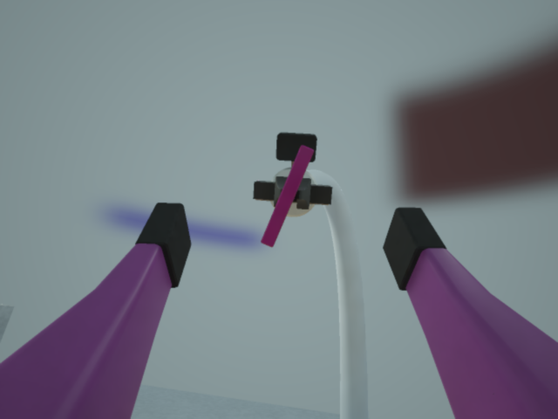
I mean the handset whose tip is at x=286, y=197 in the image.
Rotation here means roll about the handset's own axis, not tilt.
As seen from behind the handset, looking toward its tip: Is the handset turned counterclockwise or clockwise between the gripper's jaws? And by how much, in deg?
counterclockwise, 19 deg
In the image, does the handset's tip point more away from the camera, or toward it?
toward
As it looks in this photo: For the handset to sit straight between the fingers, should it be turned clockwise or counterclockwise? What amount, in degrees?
counterclockwise, 19 deg
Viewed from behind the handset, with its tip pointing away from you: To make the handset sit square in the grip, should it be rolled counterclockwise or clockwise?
clockwise
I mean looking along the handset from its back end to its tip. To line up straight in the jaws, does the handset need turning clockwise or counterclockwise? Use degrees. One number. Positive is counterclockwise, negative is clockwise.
-19
